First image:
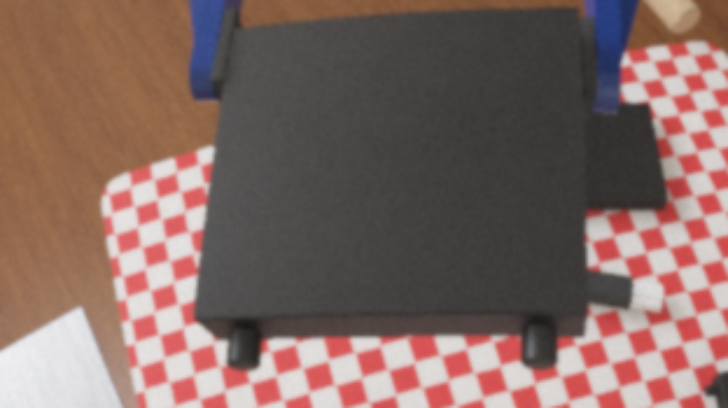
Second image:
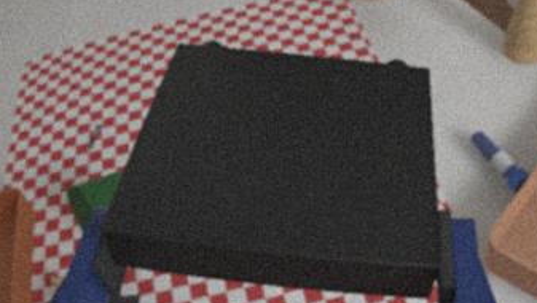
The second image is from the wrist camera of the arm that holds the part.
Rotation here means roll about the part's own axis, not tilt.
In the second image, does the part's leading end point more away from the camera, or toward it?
Away
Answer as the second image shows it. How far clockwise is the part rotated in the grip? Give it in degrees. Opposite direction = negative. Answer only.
+7.4
